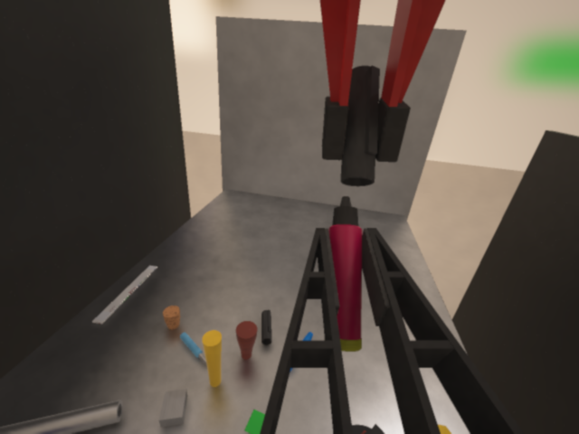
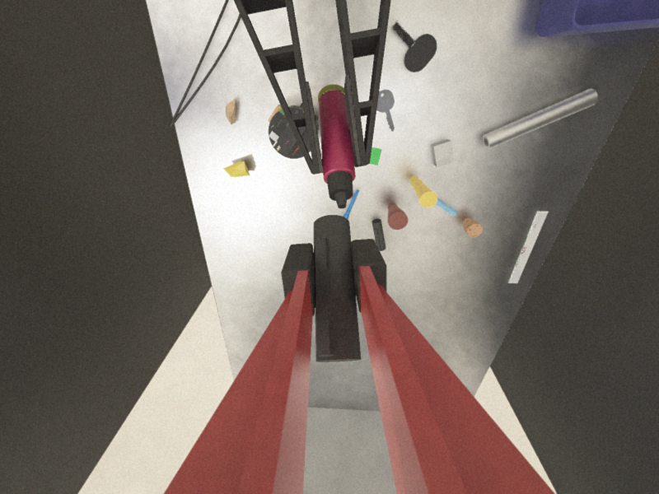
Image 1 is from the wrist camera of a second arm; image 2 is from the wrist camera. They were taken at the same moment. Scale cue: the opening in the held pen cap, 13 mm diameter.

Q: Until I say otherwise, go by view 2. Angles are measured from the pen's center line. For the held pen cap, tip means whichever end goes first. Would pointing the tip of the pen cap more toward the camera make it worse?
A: No

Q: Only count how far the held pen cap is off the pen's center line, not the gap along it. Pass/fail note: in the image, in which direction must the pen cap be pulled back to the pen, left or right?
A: Right
